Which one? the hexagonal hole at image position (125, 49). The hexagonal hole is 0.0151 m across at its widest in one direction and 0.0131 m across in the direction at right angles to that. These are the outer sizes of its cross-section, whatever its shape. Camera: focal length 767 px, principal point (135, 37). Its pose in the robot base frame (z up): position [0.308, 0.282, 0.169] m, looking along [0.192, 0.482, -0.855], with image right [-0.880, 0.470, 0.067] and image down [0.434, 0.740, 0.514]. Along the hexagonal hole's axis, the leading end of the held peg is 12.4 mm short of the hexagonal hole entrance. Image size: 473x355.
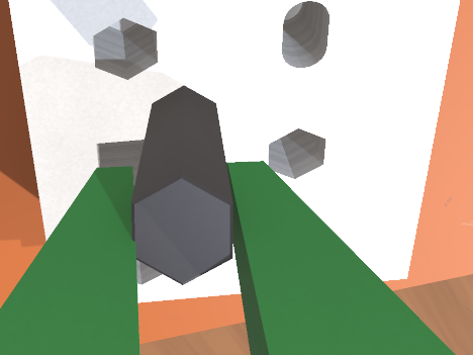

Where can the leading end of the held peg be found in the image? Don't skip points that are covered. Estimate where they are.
(184, 120)
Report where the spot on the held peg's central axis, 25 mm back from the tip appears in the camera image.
(183, 157)
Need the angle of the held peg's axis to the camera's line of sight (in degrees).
14
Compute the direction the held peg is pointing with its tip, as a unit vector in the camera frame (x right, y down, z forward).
[0.07, -0.13, 0.99]
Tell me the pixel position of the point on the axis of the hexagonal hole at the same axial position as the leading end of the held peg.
(129, 83)
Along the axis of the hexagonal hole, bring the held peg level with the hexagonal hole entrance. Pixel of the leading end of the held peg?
(177, 85)
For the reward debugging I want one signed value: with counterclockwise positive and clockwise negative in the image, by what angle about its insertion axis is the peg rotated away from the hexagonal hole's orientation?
-2°
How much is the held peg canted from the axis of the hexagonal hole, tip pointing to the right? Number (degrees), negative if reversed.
4
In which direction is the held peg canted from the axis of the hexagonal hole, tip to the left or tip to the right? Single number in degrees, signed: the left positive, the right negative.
-4
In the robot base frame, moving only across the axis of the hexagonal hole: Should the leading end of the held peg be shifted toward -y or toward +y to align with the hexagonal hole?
-y
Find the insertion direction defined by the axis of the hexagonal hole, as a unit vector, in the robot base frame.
[0.00, 0.00, -1.00]
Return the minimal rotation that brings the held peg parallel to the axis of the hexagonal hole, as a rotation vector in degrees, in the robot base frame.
[-24, 4, 0]
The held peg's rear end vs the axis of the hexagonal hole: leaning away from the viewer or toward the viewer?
toward
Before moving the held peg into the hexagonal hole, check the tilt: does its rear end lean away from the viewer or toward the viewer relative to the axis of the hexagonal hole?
toward
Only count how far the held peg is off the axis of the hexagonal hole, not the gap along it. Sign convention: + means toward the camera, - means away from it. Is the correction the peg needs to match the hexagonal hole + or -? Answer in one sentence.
The correction is +.
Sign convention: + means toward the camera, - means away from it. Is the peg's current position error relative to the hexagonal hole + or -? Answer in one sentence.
The error is -.
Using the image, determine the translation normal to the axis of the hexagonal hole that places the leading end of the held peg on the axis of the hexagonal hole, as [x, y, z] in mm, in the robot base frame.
[5.2, -13.5, 0.0]
